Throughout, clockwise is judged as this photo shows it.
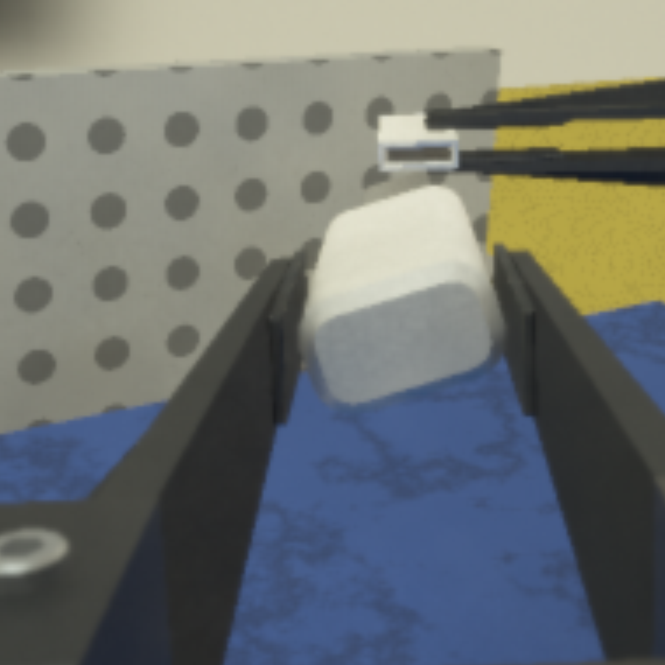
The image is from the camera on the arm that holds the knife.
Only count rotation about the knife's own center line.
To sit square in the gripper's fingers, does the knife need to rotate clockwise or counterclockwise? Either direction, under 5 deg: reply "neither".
clockwise
